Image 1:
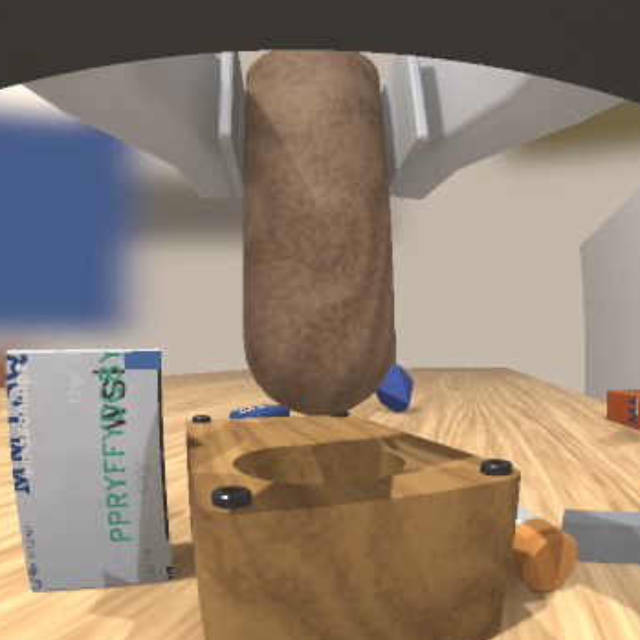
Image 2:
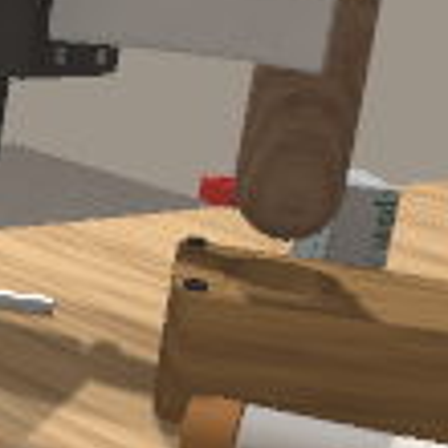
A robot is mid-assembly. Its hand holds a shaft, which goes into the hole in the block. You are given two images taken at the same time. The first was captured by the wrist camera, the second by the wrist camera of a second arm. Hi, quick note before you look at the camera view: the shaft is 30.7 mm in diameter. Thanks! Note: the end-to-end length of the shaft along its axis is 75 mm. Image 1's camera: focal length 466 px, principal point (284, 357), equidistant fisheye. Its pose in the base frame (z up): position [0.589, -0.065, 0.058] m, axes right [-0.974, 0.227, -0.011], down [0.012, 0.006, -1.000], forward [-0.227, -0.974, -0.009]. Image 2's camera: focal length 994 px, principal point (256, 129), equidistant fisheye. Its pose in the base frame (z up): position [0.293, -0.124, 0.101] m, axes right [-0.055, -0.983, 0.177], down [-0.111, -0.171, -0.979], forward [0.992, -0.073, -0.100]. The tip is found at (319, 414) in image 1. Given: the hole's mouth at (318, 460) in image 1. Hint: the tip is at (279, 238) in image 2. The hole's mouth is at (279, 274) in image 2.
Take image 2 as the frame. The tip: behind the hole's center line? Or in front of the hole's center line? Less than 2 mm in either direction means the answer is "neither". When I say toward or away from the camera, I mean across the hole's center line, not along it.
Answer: neither
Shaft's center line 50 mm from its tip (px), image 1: (315, 178)
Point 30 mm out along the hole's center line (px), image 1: (318, 318)
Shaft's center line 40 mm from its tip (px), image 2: (305, 97)
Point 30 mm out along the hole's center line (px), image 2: (299, 170)
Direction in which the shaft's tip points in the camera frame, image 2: [-0.18, 0.98, 0.10]
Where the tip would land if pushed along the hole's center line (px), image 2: (272, 273)
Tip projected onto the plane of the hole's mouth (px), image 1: (319, 463)
